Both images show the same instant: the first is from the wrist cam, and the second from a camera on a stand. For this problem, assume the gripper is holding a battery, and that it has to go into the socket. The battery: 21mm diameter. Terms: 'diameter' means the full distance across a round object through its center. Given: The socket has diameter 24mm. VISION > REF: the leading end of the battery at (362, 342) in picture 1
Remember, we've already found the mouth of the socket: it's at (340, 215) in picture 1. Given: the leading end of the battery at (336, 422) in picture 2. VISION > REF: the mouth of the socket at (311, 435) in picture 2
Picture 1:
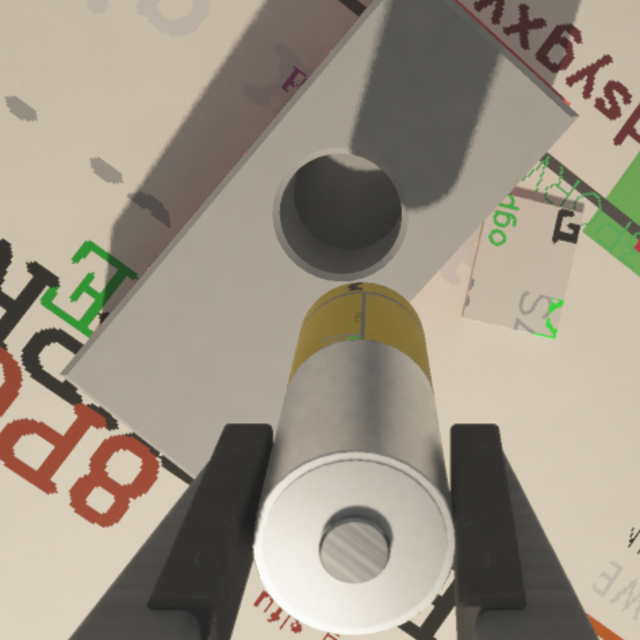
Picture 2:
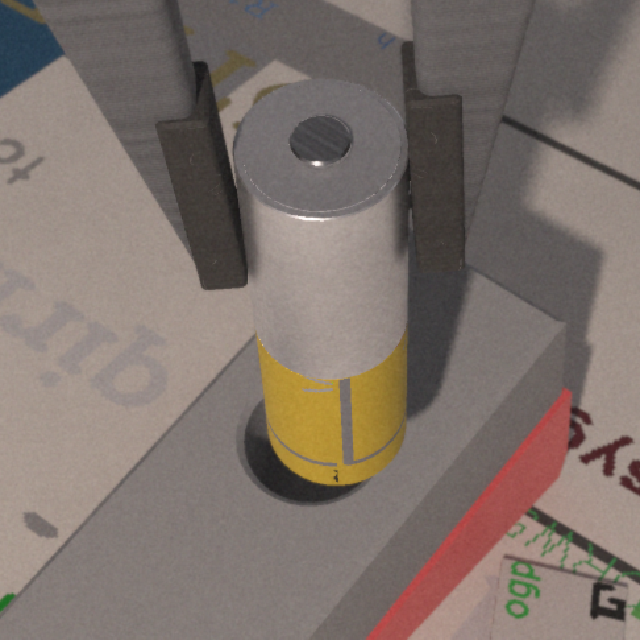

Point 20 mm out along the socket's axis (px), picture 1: (331, 236)
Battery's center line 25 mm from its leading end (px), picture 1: (360, 394)
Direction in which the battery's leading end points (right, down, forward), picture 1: [-0.05, -0.24, 0.97]
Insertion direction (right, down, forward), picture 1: [0.00, -0.24, 0.97]
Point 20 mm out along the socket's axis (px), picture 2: (301, 379)
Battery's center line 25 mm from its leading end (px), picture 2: (331, 338)
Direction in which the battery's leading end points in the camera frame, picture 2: [0.09, 0.59, 0.80]
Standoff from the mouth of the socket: 33.3 mm
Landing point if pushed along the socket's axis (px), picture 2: (351, 514)
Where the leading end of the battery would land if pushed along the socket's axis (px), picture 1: (372, 291)
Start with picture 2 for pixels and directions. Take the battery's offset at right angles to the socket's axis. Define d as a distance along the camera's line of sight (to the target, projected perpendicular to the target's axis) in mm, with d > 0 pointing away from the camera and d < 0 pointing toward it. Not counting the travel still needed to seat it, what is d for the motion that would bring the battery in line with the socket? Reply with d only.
15.8
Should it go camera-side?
No.
